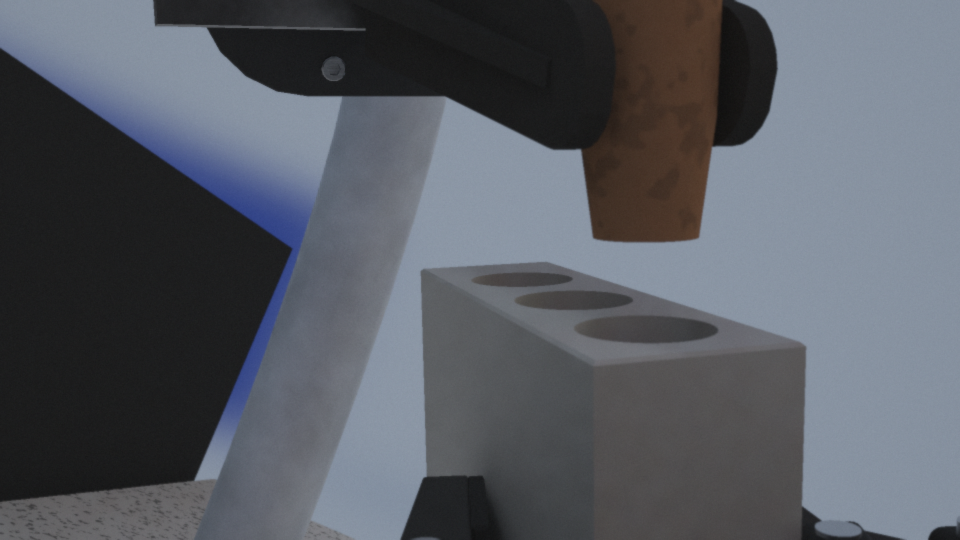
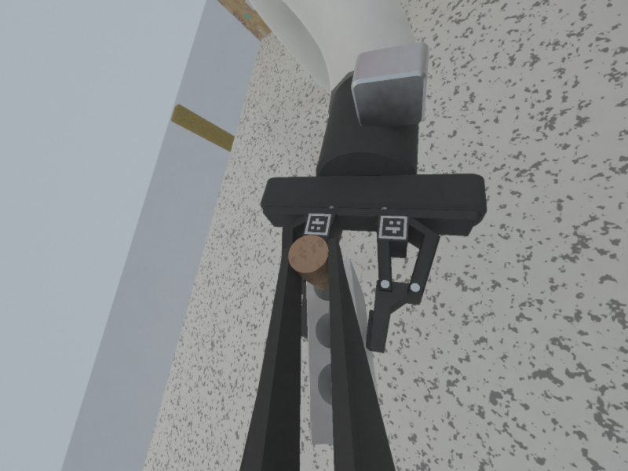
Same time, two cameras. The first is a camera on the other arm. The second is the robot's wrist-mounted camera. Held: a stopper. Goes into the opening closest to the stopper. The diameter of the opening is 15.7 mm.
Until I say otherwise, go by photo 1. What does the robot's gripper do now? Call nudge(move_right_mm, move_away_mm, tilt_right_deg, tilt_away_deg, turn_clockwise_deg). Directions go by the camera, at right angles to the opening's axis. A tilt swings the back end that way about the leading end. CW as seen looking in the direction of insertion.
nudge(0.0, 0.0, 0, 0, 0)
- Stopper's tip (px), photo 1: (645, 237)
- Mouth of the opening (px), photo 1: (645, 328)
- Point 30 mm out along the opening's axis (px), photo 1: (646, 50)
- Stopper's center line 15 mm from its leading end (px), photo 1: (645, 97)
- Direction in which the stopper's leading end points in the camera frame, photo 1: [0.02, 0.99, 0.13]
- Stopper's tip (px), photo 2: (324, 277)
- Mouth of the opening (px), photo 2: (329, 284)
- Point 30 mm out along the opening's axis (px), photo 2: (312, 259)
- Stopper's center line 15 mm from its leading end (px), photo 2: (315, 264)
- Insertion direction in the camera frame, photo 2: [0.27, 0.48, 0.83]
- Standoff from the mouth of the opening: 10.1 mm
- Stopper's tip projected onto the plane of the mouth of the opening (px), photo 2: (329, 284)
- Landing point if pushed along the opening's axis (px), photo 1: (645, 328)
